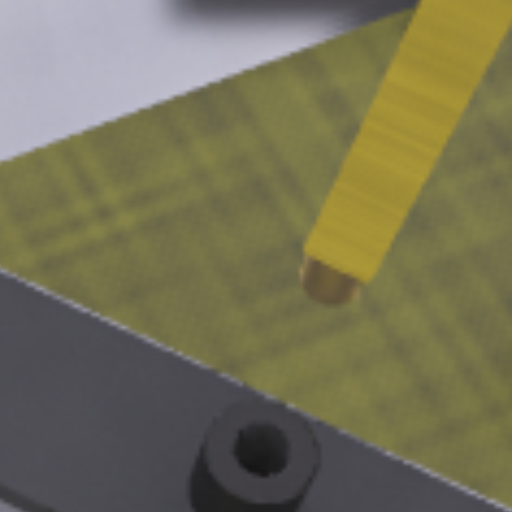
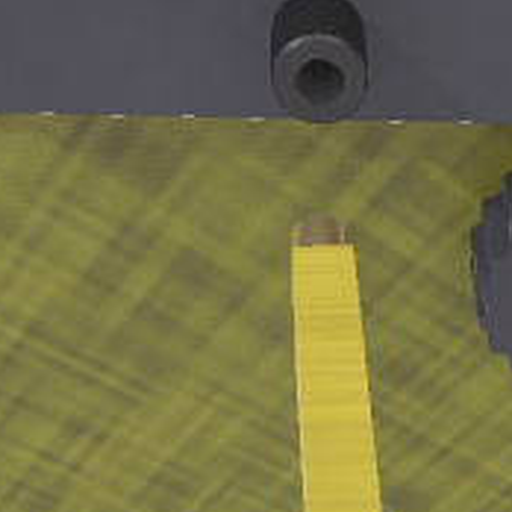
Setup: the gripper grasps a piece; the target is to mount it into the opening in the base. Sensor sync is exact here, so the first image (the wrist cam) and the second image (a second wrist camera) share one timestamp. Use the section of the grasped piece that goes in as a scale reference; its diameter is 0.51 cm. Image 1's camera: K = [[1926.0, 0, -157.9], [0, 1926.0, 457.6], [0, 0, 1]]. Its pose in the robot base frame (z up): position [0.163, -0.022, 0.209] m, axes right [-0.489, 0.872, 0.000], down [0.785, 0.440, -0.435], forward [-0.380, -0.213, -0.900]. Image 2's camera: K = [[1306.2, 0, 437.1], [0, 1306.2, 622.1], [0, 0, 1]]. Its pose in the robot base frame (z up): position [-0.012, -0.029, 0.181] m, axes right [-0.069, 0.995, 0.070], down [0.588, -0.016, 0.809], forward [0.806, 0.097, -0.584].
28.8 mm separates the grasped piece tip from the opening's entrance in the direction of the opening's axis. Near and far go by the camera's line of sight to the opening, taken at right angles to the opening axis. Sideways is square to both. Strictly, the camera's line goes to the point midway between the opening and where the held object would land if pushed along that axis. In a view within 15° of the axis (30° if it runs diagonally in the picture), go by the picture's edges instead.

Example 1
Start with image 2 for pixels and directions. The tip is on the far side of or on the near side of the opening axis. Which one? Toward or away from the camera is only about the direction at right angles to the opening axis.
near side
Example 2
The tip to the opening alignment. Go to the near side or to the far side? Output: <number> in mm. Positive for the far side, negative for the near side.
1.2
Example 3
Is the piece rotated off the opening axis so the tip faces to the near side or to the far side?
far side
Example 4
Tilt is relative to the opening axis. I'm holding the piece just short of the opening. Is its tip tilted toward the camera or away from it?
Away from the camera.
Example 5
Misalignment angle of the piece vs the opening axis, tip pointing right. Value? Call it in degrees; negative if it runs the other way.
-2
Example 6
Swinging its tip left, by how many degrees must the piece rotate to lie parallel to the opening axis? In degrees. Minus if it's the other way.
-2
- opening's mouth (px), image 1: [262, 449]
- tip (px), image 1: [329, 281]
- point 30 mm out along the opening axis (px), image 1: [334, 288]
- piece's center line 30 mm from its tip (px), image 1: [447, 48]
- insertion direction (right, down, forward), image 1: [0.00, 0.44, 0.90]
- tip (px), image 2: [318, 235]
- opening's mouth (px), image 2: [320, 82]
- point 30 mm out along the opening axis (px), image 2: [325, 252]
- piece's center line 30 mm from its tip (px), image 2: [335, 446]
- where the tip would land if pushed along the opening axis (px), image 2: [313, 72]
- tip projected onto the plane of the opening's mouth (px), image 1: [261, 436]
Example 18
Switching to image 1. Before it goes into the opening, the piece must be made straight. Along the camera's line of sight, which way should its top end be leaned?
Toward the camera
